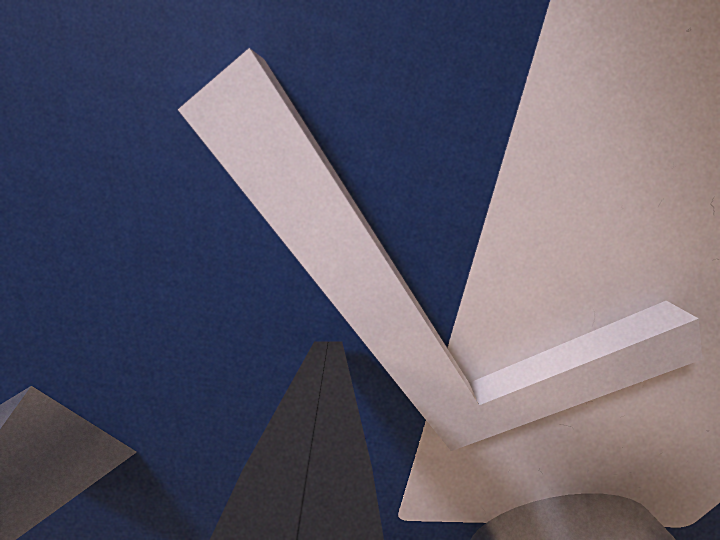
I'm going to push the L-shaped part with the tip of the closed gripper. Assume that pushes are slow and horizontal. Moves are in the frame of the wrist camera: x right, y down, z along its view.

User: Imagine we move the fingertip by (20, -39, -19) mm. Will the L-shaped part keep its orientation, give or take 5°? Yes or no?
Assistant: No

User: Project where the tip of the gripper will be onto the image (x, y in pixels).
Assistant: (384, 244)

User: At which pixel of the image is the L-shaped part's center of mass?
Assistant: (454, 333)
